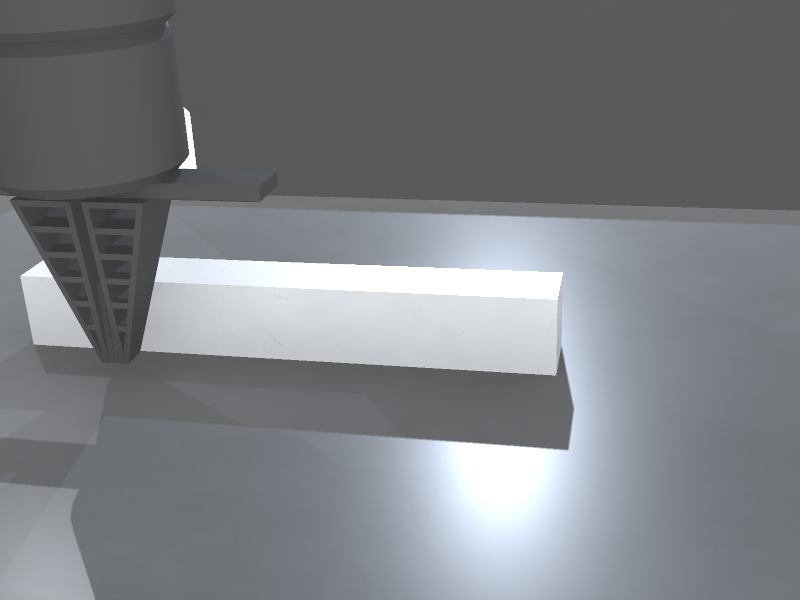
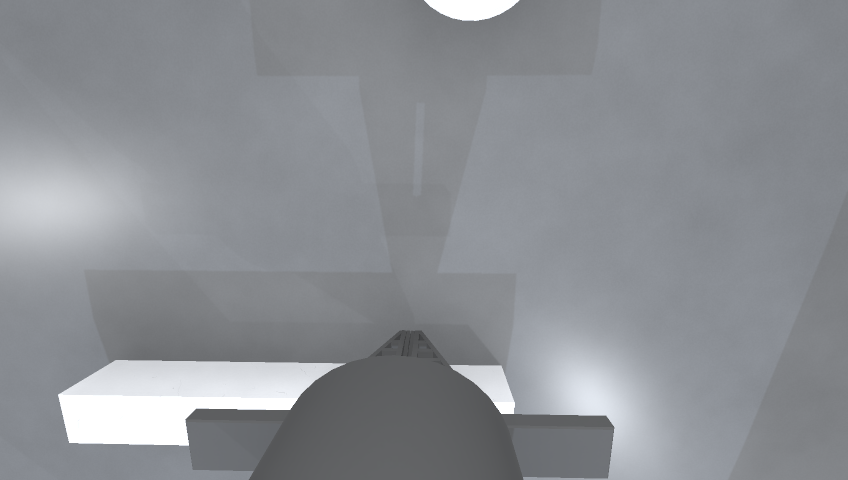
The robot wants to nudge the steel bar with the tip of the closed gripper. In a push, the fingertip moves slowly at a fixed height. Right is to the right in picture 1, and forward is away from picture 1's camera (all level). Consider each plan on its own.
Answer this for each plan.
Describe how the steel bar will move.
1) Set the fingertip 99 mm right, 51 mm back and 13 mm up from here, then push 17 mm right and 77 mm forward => It slides, and turns counterclockwise by about 20° (seen from above).
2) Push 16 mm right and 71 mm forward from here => It slides, and turns clockwise by about 30° (seen from above).
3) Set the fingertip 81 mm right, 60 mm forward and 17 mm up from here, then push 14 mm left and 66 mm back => It slides, and turns clockwise by about 20° (seen from above).
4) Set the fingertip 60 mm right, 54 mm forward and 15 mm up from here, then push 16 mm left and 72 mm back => It slides, and turns counterclockwise by about 30° (seen from above).
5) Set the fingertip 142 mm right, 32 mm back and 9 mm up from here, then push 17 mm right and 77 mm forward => It slides, and turns counterclockwise by about 30° (seen from above).
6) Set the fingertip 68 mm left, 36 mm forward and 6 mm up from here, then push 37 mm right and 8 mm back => It slides along with almost no turn.
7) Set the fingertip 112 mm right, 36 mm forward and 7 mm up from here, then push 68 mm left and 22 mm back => It slides along with almost no turn.
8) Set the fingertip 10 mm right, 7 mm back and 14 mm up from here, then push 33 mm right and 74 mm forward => It slides, and turns clockwise by about 35° (seen from above).
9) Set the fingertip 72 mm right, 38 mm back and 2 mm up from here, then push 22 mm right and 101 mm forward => It slides, and turns counterclockwise by about 35° (seen from above).
